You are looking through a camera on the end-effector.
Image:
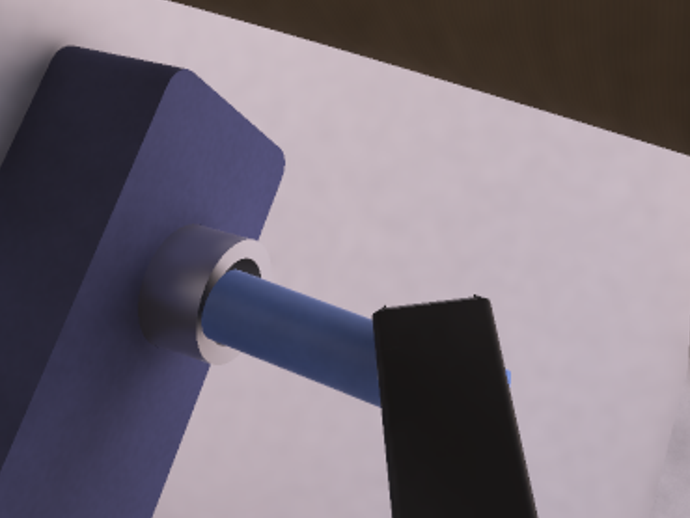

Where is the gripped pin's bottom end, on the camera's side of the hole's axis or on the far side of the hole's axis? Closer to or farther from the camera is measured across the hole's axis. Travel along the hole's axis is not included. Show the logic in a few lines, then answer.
Tip at (224, 304), hole at (236, 302)
Gap along the axis ≈ 1.6 mm
Pushed straight in, it lands at (211, 300)
Its miss has a component of 24.0 px towards the camera
Scale that way ≈ 5.06 px/mm
Offset = 24.0 / 5.06 = 4.7 mm
So: Camera's side

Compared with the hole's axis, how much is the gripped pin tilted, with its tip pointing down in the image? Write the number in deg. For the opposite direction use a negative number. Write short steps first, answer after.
Tip at (224, 304)
10 mm back along its center line: (310, 337)
If it were straight, that would be at (311, 330)
The difference has a component of 7.2 px down in the image
At about 10.61 px/mm, that's 7.2 / 10.61 = 0.7 mm
Its tail end leans asin(0.7 / 10) = 4° that way, so its tip points up in the image
So: -4

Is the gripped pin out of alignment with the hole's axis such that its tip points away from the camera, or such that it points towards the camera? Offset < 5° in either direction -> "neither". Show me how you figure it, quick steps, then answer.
Tip at (224, 304)
10 mm back along its center line: (310, 337)
If it were straight, that would be at (311, 330)
The difference has a component of 1.5 px away from the camera
At about 4.45 px/mm, that's 1.5 / 4.45 = 0.3 mm
Its tail end leans asin(0.3 / 10) = 2° that way, so its tip points towards the camera
So: neither
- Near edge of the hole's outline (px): (213, 295)
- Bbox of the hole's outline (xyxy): [208, 258, 261, 346]
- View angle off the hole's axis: 60°
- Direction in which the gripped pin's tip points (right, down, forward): [-0.91, -0.27, 0.31]
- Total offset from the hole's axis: 4.8 mm
